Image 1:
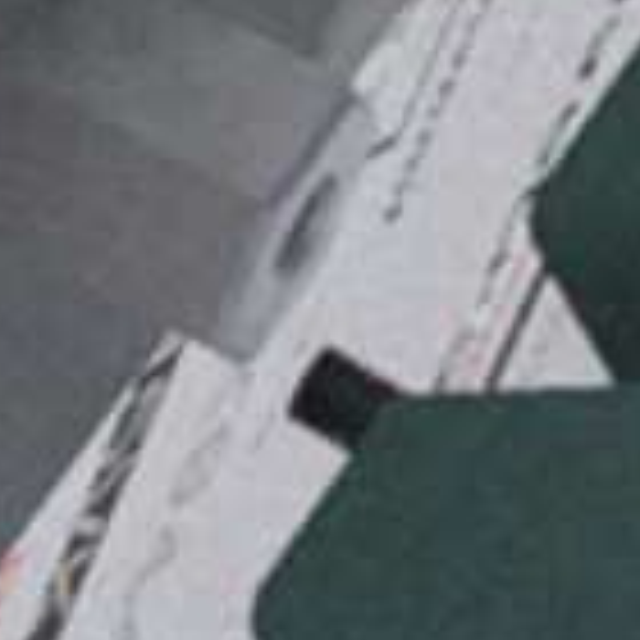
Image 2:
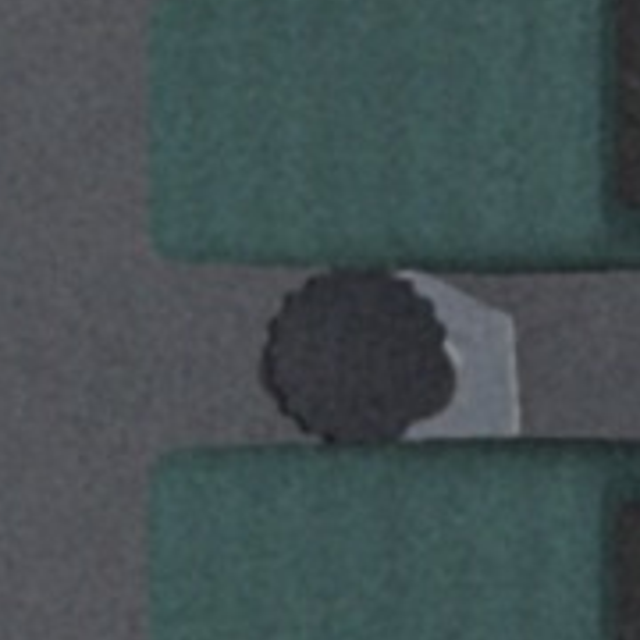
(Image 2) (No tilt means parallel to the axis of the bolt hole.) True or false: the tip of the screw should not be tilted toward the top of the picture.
False
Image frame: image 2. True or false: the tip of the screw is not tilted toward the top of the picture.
True
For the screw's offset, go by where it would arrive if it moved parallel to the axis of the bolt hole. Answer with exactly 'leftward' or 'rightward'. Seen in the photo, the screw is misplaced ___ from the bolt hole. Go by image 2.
leftward
